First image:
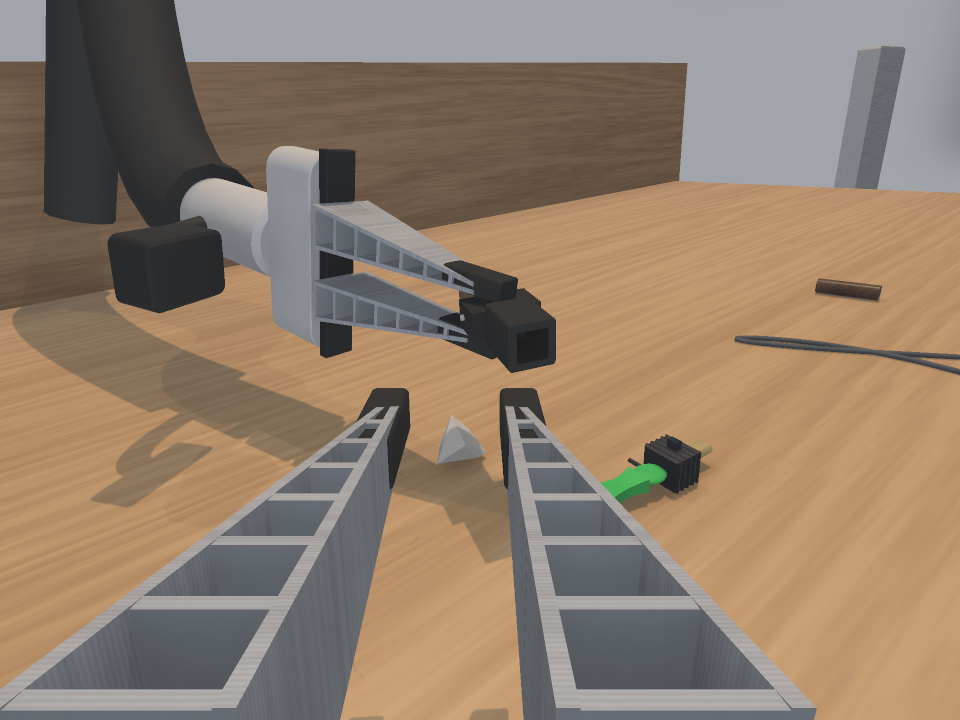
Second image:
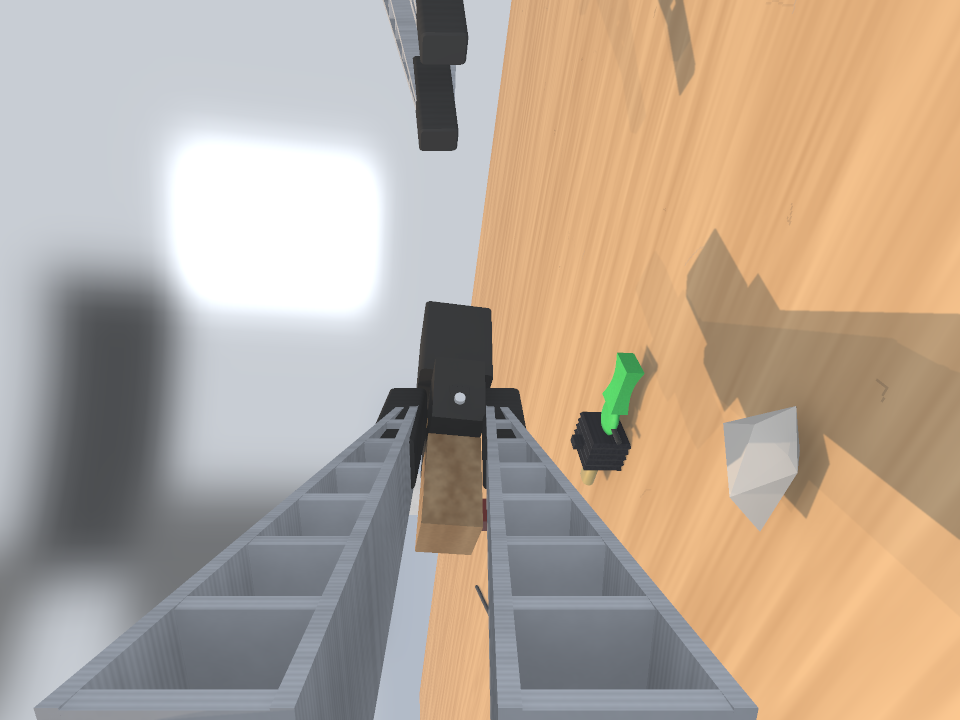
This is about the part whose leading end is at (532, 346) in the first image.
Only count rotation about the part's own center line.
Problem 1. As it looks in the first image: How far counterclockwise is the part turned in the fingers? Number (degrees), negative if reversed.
10
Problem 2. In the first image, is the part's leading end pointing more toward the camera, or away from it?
Toward
